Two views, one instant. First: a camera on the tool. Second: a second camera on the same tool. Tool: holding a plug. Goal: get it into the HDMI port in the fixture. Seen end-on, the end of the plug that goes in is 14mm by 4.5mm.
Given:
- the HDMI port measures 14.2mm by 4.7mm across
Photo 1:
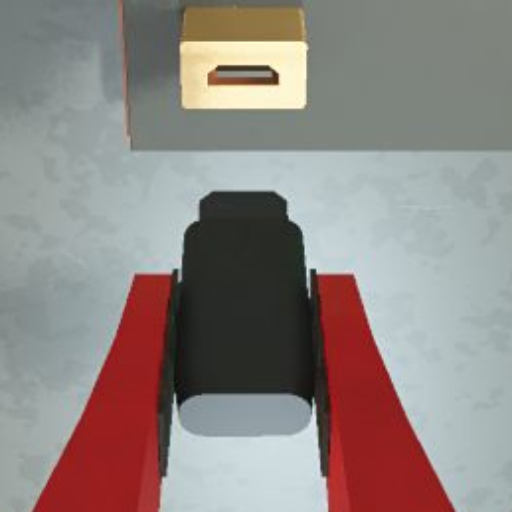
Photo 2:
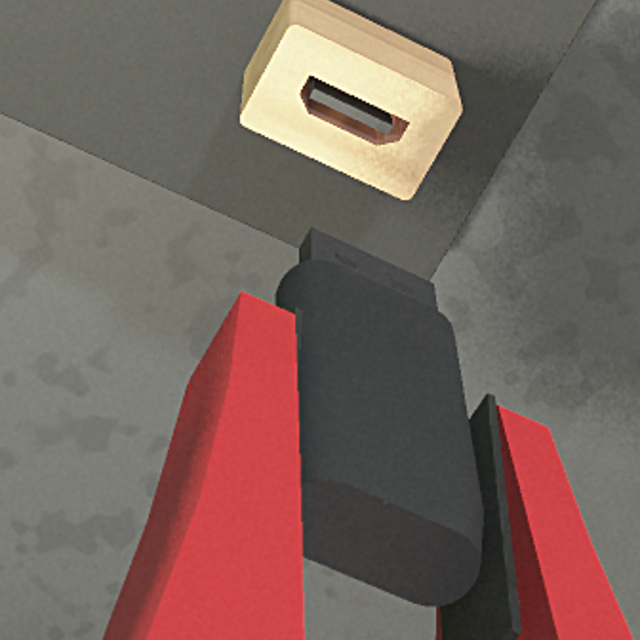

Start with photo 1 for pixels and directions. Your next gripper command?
It's lined up and straight, so guide it straight in.
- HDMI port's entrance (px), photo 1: (243, 75)
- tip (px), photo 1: (243, 201)
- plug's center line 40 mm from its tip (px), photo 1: (244, 392)
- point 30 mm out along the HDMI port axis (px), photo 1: (243, 161)
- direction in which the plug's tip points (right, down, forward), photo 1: [-0.01, -0.47, 0.88]
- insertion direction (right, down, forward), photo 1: [0.00, -0.47, 0.88]
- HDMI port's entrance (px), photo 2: (351, 114)
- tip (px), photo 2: (362, 272)
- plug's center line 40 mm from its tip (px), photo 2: (377, 513)
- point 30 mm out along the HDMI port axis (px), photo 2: (359, 220)
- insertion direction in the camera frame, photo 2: [-0.04, -0.32, 0.95]
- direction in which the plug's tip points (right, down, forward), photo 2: [-0.04, -0.31, 0.95]
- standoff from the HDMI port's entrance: 42 mm
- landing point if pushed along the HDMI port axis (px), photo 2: (351, 114)
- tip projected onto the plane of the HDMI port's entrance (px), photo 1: (243, 75)
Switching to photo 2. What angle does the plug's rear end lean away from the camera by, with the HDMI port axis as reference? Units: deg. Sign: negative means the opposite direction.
0
